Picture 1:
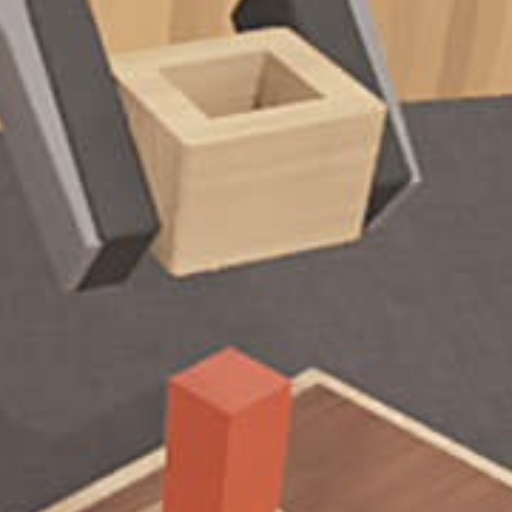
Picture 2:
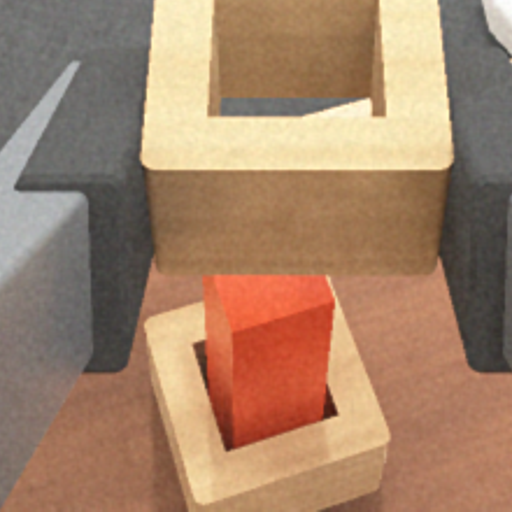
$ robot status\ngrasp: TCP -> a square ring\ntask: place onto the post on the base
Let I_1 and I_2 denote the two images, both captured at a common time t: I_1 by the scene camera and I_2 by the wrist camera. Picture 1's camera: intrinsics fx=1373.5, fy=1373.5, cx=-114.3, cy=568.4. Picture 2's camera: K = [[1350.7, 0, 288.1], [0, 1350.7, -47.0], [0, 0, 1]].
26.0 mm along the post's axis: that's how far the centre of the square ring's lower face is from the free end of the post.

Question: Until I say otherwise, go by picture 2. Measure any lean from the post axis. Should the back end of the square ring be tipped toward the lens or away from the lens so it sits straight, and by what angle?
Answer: Toward the lens, 2.9°
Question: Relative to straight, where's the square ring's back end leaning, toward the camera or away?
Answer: It's leaning away from the camera.
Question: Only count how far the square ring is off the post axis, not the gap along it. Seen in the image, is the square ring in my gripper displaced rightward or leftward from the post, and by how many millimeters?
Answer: Rightward, 2.6 mm
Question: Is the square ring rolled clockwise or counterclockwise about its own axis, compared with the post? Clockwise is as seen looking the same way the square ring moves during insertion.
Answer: Clockwise
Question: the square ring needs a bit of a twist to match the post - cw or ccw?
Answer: ccw
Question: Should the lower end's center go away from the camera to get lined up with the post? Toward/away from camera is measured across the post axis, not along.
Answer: Yes
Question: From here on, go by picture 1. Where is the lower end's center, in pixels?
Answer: (222,209)
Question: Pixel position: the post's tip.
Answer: (230,380)
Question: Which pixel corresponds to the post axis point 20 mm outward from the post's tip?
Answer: (242,253)
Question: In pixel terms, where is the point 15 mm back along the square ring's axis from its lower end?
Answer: (236,99)
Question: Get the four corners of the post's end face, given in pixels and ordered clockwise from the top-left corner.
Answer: (169,378), (230,347), (292,382), (231,415)
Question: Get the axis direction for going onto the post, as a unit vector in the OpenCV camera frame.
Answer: [0.09, 0.75, 0.66]
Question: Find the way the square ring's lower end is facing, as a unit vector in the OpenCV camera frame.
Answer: [0.05, 0.72, 0.69]
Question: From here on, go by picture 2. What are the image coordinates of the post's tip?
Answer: (267,269)
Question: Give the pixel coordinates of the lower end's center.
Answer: (295,160)
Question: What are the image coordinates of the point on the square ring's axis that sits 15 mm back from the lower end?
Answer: (296,63)
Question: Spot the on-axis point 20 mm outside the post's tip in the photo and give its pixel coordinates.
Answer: (269,175)
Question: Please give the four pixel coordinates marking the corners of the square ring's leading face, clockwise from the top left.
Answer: (171,57), (419,57), (438,277), (154,277)
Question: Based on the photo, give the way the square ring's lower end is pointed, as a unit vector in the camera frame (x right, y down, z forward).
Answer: [0.00, 0.69, 0.72]
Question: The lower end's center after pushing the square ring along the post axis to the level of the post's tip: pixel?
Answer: (289,284)
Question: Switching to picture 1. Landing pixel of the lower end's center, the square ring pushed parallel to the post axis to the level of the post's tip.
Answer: (208,377)
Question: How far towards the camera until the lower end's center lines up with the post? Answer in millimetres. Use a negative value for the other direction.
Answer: 0.4
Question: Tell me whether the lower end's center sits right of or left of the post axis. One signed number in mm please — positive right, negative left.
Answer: -3.1
